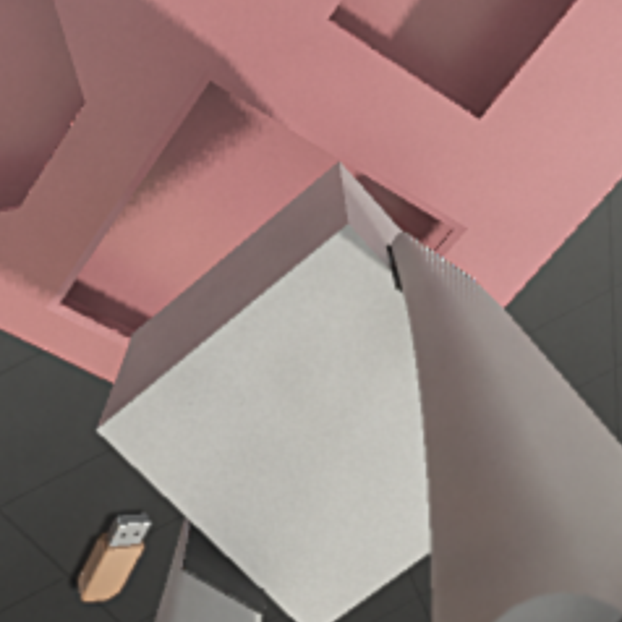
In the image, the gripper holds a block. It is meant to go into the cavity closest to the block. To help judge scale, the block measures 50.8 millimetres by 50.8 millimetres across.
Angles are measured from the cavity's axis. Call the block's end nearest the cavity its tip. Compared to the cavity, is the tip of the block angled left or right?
Right.

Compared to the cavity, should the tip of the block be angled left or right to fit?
Left.

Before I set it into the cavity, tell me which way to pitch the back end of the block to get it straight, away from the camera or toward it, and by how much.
Away from the camera by 12°

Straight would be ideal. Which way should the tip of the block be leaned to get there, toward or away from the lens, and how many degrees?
Toward the lens, 12°

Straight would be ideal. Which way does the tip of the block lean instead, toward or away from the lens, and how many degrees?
Away from the lens, 12°

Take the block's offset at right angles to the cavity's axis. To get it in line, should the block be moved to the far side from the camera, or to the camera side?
To the camera side, 4.0 mm.

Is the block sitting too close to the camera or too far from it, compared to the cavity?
Too far

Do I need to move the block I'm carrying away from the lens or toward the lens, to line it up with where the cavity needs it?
I need to move it toward the lens.

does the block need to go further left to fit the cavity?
yes

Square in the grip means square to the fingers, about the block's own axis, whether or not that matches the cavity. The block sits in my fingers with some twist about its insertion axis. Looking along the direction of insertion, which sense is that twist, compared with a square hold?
Clockwise

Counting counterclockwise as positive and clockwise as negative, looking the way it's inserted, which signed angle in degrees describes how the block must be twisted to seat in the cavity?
15°

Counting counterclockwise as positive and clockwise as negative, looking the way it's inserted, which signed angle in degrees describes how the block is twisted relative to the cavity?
-15°
